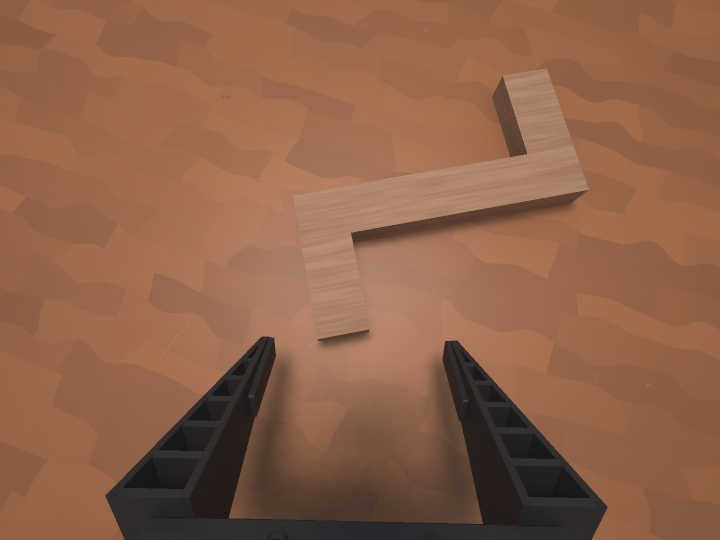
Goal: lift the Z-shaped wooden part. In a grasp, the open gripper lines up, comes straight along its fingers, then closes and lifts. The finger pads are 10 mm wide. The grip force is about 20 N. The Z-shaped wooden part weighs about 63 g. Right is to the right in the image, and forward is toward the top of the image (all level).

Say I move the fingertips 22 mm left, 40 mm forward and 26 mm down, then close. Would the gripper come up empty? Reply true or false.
false

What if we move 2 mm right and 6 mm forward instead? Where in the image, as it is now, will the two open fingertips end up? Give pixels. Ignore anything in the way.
(281, 331) and (448, 335)
